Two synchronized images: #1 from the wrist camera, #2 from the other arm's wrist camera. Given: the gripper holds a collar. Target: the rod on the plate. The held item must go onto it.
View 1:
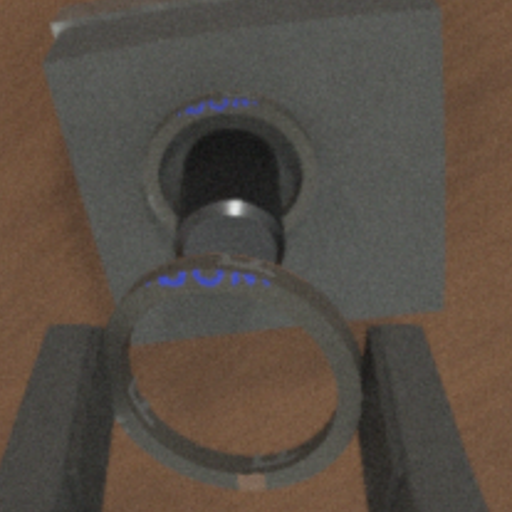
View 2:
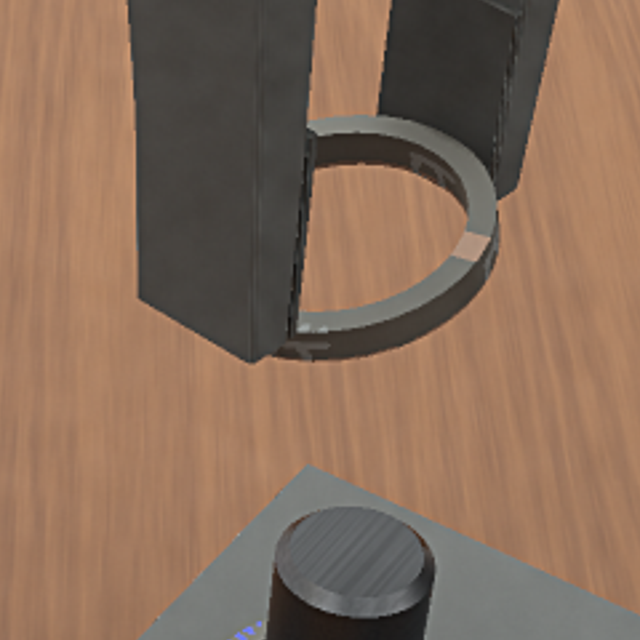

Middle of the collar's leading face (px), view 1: [233, 370]
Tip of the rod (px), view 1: [230, 253]
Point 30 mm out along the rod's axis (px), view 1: [229, 347]
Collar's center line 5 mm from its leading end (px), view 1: [226, 388]
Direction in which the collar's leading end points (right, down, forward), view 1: [0.23, -0.61, 0.76]
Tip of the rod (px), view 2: [356, 551]
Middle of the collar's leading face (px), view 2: [340, 250]
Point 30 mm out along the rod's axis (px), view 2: [380, 387]
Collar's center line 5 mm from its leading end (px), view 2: [335, 221]
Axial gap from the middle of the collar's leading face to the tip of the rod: 46.6 mm
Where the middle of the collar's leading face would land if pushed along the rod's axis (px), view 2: [308, 516]
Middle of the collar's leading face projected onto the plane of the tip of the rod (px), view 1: [233, 214]
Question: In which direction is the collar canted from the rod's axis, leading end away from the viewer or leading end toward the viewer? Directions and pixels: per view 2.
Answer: Away
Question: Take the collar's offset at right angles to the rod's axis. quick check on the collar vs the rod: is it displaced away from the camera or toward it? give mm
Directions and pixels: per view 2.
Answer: away from the camera, 6.1 mm
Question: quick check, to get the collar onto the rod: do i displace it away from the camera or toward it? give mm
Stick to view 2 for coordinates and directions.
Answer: toward the camera, 6.1 mm
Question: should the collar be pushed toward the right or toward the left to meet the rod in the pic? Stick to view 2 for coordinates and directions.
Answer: toward the right
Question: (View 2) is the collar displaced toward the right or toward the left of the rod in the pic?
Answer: toward the left
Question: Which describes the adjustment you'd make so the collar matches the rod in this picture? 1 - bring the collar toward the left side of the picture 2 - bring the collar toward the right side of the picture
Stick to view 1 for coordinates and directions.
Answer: 1
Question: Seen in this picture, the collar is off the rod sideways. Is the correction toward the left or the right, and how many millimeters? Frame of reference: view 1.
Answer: Toward the left, 0.8 mm
